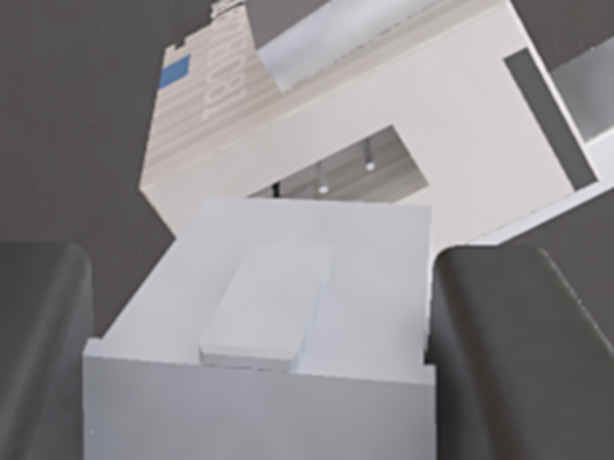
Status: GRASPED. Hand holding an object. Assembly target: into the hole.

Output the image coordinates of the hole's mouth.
[324, 197]
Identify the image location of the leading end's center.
[319, 243]
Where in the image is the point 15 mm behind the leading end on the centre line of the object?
[291, 323]
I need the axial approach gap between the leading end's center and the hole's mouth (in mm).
14.1
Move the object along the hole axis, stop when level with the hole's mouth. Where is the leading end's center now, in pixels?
[309, 158]
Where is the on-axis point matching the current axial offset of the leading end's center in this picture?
[336, 286]
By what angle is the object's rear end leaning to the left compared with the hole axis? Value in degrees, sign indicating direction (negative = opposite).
11
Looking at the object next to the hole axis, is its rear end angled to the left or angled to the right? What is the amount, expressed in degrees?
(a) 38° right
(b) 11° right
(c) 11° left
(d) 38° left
c
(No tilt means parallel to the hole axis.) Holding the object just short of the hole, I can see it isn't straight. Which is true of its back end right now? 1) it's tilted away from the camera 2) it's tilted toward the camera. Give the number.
2
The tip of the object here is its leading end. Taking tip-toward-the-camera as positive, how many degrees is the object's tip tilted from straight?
-16 degrees
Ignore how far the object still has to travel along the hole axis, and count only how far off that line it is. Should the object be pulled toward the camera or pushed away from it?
pushed
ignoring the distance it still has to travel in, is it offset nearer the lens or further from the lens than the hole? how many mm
nearer the lens, 5.3 mm
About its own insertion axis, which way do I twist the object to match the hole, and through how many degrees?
Counterclockwise, through 27 degrees.
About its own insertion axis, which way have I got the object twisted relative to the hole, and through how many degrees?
Clockwise, through 27 degrees.
